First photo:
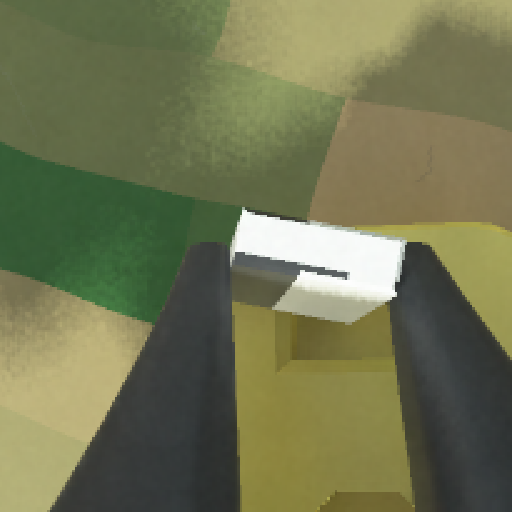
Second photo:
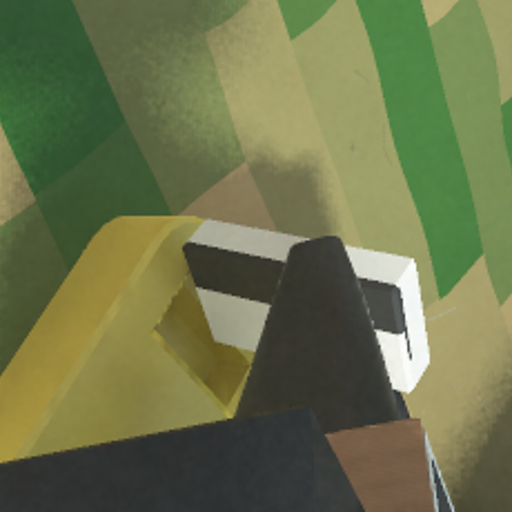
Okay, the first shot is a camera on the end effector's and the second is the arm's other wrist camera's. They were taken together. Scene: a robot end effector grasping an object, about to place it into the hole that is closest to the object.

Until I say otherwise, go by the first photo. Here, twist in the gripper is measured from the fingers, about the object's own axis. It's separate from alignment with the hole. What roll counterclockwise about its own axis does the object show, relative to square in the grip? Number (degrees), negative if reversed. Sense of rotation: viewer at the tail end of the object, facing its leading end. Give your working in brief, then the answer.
Across its leading end, its midline runs from (227, 277) to (349, 300)
Square in the fingers, that would run from (226, 289) to (350, 289)
So it's rolled about 11° clockwise
So: -11

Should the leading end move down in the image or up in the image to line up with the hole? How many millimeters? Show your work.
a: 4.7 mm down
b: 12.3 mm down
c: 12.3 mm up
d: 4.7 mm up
Leading end at (288, 289), hole at (363, 327)
Gap along the axis ≈ 1.9 mm
Pushed straight in, it lands at (290, 291)
Its miss has a component of 37.7 px up in the image
Scale that way ≈ 7.94 px/mm
Offset = 37.7 / 7.94 = 4.7 mm
So: a

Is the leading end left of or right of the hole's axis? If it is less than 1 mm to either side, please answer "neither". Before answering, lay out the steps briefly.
Leading end at (288, 289), hole at (363, 327)
Gap along the axis ≈ 1.9 mm
Pushed straight in, it lands at (290, 291)
Its miss has a component of 72.1 px left
Scale that way ≈ 8.05 px/mm
Offset = 72.1 / 8.05 = 9.0 mm
So: left

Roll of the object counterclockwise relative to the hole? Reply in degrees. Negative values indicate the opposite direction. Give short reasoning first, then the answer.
Across its leading end, its midline runs from (227, 277) to (349, 300)
Matched to the hole, that would run from (226, 289) to (350, 289)
So it's rolled about 11° clockwise
So: -11
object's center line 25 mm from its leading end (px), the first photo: (314, 257)
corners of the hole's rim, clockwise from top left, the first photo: (289, 298), (438, 294), (439, 356), (289, 359)
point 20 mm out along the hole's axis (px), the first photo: (352, 309)
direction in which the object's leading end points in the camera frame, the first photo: [0.00, 0.11, 0.99]
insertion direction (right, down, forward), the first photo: [0.22, 0.11, 0.97]
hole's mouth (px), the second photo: (215, 349)
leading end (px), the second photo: (207, 281)
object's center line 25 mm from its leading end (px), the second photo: (380, 321)
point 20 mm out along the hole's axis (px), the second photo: (333, 364)
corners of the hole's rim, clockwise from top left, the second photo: (192, 284), (260, 365), (236, 409), (164, 331)
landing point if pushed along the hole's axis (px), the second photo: (196, 280)

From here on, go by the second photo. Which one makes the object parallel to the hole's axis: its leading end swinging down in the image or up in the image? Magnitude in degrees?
down, 7 deg

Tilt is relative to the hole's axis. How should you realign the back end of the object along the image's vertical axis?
Tilt it up
